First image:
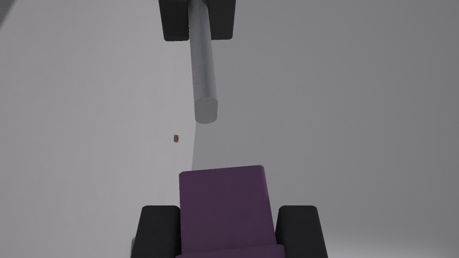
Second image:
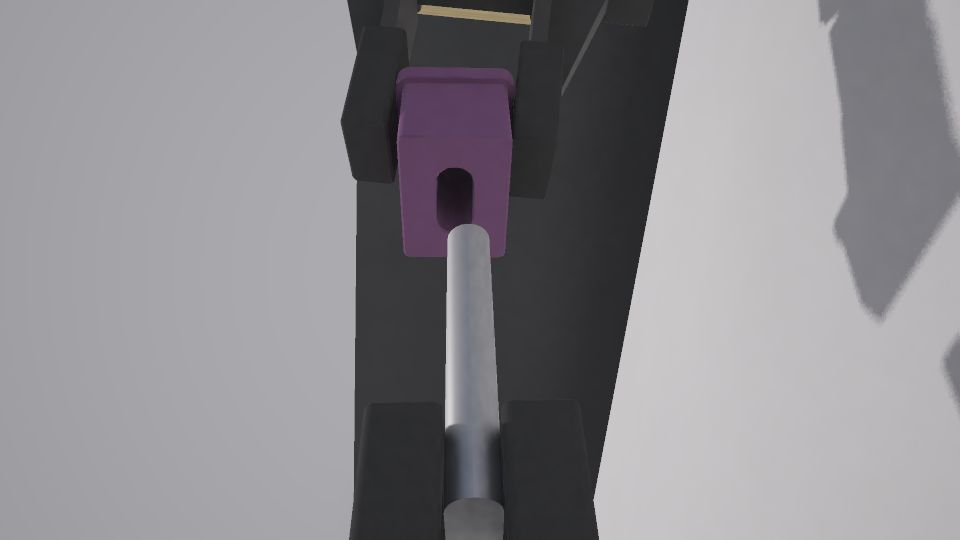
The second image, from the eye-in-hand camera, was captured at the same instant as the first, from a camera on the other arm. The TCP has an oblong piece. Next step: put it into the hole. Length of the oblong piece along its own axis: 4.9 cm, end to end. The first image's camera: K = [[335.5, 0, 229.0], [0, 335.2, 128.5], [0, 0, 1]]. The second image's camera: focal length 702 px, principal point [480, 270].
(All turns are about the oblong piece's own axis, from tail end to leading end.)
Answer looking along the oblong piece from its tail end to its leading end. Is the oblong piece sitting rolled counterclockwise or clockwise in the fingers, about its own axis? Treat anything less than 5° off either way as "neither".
neither

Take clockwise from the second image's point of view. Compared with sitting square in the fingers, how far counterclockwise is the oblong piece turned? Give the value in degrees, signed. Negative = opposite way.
0

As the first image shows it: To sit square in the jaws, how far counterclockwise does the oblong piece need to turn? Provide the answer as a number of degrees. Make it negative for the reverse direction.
0

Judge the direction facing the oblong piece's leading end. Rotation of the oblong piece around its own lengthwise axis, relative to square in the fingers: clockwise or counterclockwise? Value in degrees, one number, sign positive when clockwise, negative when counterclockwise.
0
